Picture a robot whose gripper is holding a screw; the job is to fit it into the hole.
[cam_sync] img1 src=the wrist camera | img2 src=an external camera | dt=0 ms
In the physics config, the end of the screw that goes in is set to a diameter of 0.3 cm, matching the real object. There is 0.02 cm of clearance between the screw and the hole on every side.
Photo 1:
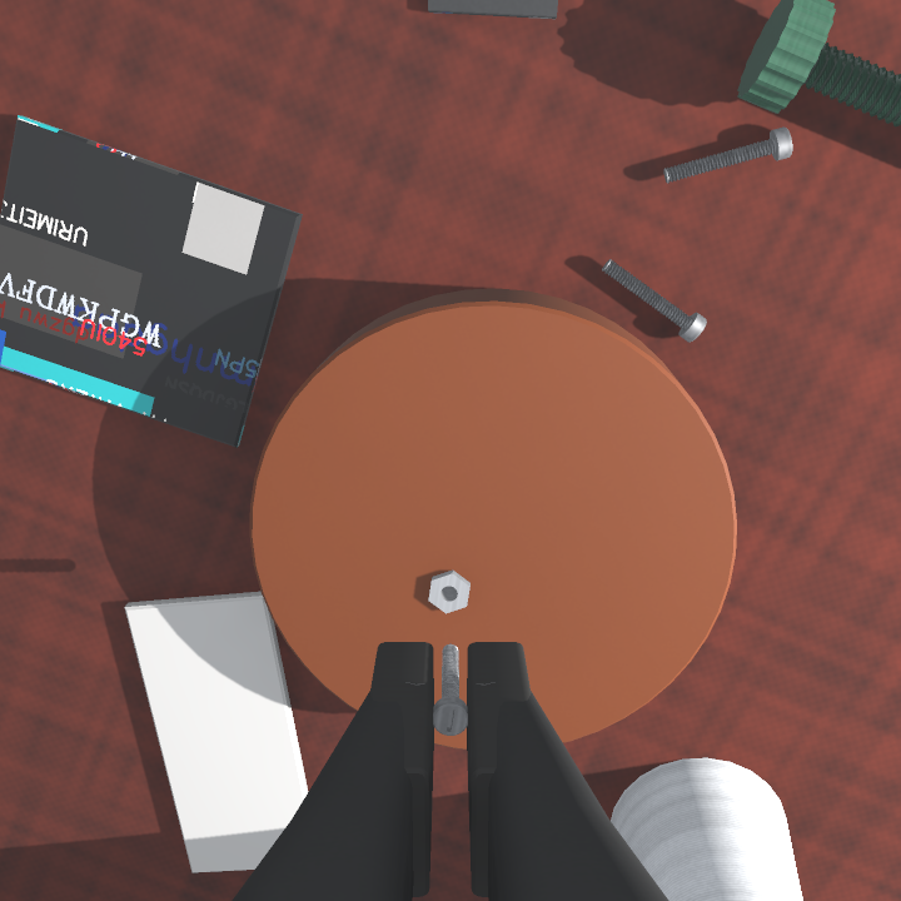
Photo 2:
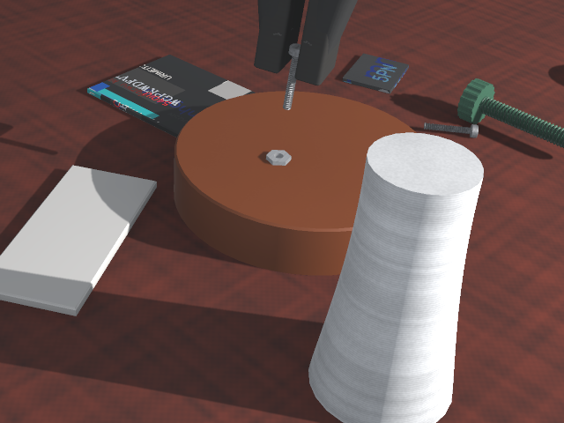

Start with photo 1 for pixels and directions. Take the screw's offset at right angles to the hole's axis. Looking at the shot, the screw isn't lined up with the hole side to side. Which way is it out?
Right
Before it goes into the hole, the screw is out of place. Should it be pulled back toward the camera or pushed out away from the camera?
Pulled back
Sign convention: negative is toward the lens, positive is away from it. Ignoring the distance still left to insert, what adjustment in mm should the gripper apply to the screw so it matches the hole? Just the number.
-0.9
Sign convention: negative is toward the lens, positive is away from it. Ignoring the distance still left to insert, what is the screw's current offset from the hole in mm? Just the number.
0.9
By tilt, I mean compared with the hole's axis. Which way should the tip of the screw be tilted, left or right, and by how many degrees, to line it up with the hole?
Right, 3 degrees
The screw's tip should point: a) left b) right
b
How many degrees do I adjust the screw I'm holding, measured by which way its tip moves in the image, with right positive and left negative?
3°
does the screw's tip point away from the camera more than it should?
yes
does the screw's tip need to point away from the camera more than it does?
no
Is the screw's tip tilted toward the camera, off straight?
No.
